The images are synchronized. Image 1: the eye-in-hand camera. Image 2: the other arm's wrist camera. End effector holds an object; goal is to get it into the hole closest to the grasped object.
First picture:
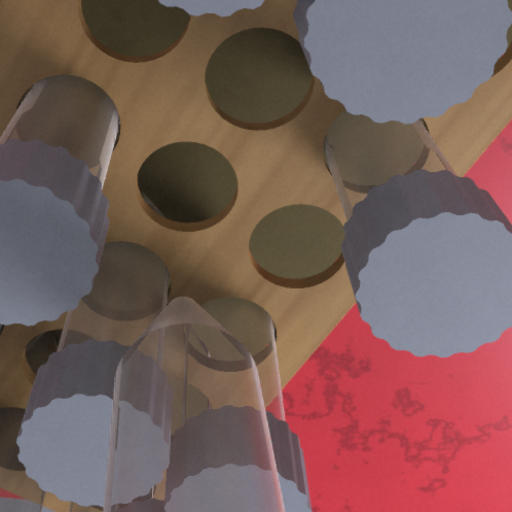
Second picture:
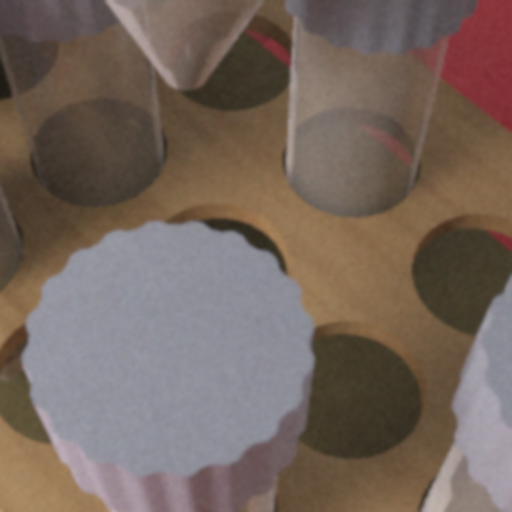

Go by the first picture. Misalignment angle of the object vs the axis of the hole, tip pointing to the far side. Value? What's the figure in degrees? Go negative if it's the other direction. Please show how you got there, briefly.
If it were straight, the object would be seen about 38° from end-on
It's seen about 34° from end-on
Its rear end leans 38 - 34 = 4° to the near side, so its tip points to the far side
Answer: 4

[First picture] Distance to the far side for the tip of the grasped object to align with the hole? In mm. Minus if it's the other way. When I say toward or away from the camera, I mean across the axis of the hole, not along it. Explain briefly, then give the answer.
The first picture: tip at [182, 309], hole at [186, 187]
The second picture: tip at [185, 71], hole at [216, 262]
Let g be the gap along the axis, d the offset away from the first picture's camera, and s the offset to the right in the first picture
s ≈ 0.5 mm
In the first picture it looks 23.6 mm out along the axis: 0.49 g + 0.87 d = 23.6
In the second picture it looks -2.7 mm across the axis (right is positive): -0.92 d - 0.4 s = -2.7
Solving: g = 43.3 mm, d = 2.7 mm
Answer: -2.7

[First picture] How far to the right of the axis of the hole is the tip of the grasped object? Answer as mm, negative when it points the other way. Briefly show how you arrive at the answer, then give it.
Tip at [182, 309], hole at [186, 187]
Gap along the axis ≈ 43.6 mm
Pushed straight in, it lands at [188, 197]
Its miss has a component of 1.9 px right
Scale that way ≈ 4.0 px/mm
Offset = 1.9 / 4.0 = 0.5 mm
Answer: 0.5

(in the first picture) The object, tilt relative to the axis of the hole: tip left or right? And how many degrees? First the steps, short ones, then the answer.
Tip at [182, 309]
30 mm back along its center line: [188, 421]
If it were straight, that would be at [176, 433]
The difference has a component of 11.2 px right
At about 6.39 px/mm, that's 11.2 / 6.39 = 1.8 mm
Its rear end leans asin(1.8 / 30) = 3° that way, so its tip points left
Answer: 3° left
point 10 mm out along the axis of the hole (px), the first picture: [185, 208]
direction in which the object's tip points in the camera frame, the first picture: [-0.03, -0.32, 0.95]
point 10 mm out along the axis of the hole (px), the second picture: [214, 227]
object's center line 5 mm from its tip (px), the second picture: [185, 44]
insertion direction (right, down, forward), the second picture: [0.00, 0.39, 0.92]
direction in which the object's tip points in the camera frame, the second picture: [-0.05, 0.31, 0.95]
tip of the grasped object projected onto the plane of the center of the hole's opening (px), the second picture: [201, 260]
